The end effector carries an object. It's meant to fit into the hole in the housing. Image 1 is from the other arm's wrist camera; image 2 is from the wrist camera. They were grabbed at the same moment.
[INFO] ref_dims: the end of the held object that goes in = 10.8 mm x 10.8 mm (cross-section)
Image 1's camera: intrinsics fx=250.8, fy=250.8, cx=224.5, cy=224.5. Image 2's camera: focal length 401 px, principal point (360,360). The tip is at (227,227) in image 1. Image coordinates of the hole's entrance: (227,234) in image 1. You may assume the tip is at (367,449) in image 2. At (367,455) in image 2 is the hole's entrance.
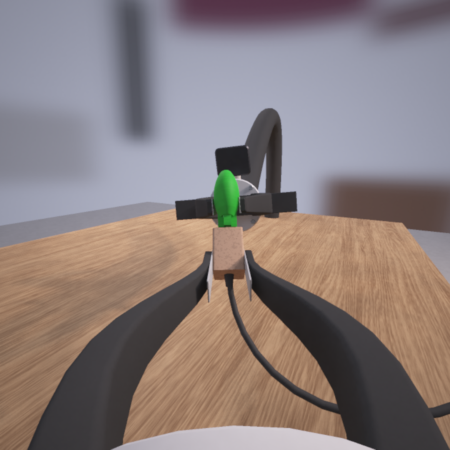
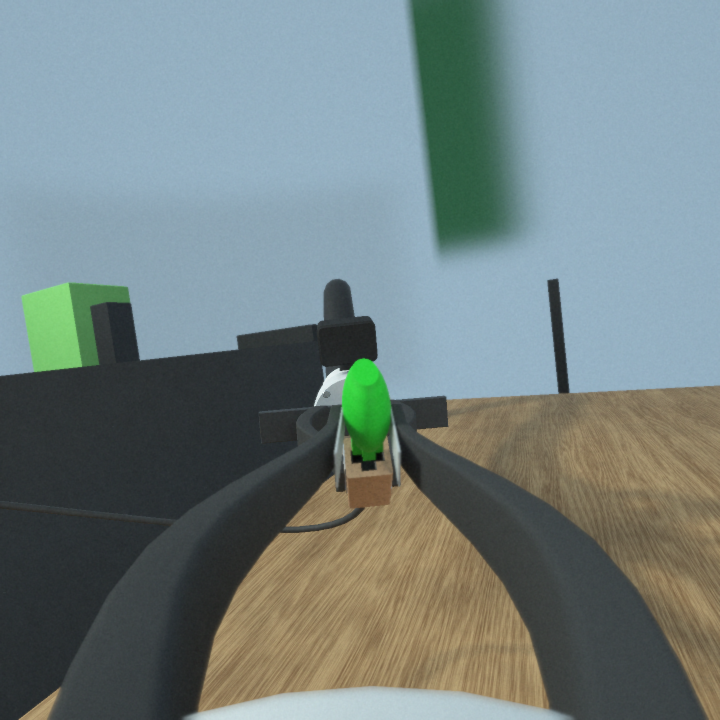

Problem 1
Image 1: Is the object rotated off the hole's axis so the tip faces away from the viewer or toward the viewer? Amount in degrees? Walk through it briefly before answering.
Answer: Tip at (227,227)
30 mm back along its center line: (225,181)
If it were straight, that would be at (226,186)
The difference has a component of 5.7 px toward the viewer
At about 1.01 px/mm, that's 5.7 / 1.01 = 5.6 mm
Its back end leans asin(5.6 / 30) = 11° that way, so its tip points away from the viewer
Final answer: 11° away
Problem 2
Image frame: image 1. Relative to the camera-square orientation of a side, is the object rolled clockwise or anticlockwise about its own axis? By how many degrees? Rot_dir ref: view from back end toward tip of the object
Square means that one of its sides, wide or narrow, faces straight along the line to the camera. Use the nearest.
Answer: 1° anticlockwise
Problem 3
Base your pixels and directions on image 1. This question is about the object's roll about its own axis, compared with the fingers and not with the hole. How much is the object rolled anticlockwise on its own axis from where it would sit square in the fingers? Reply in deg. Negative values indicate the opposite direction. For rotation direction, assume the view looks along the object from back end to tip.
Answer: 7
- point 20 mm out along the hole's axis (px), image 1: (226,205)
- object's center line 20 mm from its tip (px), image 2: (366,406)
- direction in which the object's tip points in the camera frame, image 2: [0.03, 0.82, 0.57]
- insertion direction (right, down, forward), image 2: [0.02, 0.70, 0.72]
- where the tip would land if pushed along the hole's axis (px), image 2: (367,455)
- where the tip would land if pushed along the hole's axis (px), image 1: (227,234)
